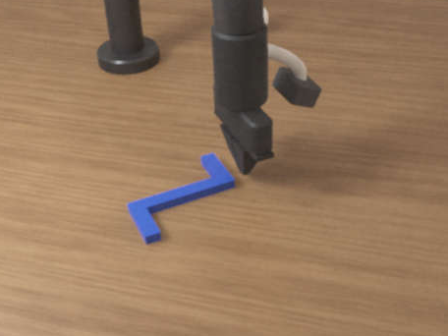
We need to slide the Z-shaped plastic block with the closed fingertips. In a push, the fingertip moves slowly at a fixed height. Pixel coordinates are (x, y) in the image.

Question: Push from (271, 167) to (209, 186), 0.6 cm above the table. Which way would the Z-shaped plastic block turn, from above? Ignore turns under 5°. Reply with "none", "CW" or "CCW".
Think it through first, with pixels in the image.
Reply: In the image, it goes mostly left.
The center of mass is at (182, 195).
The push's line passes through the center of mass.
Pushing left, through the center of mass, slides it with almost no turn.
Answer: none
